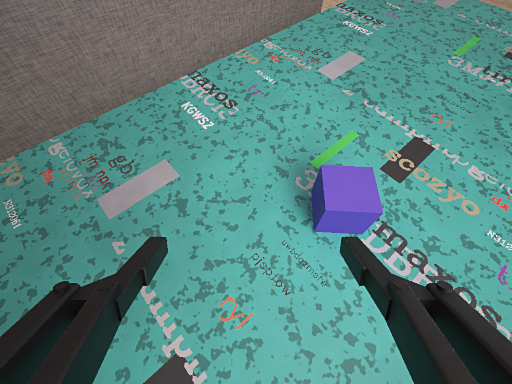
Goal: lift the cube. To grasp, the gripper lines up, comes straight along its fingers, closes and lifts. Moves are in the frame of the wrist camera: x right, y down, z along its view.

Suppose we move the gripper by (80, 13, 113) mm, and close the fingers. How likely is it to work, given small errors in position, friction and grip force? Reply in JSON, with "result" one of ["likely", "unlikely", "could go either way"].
{"result": "could go either way"}

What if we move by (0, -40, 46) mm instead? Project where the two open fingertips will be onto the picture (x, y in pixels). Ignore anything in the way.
(191, 172) and (317, 172)

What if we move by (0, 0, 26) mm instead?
(182, 235) and (325, 235)

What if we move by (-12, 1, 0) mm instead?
(143, 247) and (315, 247)

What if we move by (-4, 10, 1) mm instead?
(161, 263) and (331, 263)
